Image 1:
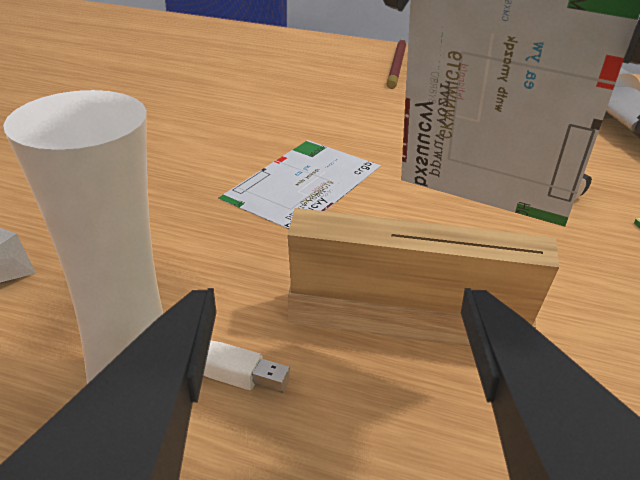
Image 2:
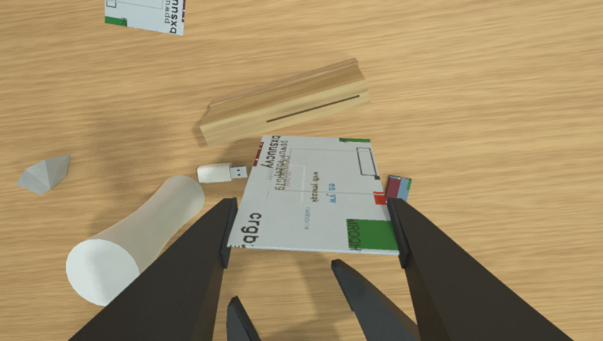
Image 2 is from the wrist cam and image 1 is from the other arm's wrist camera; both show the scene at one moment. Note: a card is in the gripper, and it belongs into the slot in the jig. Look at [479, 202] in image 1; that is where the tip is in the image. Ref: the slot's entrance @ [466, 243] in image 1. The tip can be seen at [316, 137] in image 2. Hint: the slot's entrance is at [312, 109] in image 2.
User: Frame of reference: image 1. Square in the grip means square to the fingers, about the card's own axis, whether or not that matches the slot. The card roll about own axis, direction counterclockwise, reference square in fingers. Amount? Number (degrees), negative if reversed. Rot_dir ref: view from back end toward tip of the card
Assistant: -1.0

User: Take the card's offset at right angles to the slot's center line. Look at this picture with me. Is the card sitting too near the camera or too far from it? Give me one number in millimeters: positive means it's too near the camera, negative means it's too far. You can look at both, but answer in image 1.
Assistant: +5.9 mm

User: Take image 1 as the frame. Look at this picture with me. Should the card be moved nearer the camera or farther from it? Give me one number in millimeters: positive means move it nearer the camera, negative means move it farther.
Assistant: -5.9 mm

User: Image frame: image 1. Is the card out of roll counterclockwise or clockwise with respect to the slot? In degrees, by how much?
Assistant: 17.4 deg clockwise

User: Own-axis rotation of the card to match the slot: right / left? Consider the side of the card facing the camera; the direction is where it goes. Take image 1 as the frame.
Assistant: Right
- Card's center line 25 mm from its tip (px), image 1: [491, 141]
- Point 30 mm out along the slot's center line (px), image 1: [482, 183]
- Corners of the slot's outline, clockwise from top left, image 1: [394, 234], [539, 251], [540, 253], [394, 236]
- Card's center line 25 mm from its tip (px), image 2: [315, 160]
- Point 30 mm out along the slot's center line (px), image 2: [313, 128]
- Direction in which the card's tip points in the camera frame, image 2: [0.05, -0.48, 0.88]
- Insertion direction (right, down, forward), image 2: [0.00, -0.46, 0.89]
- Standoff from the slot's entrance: 27.3 mm
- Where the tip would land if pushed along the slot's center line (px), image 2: [314, 118]
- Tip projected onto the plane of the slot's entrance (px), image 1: [465, 256]
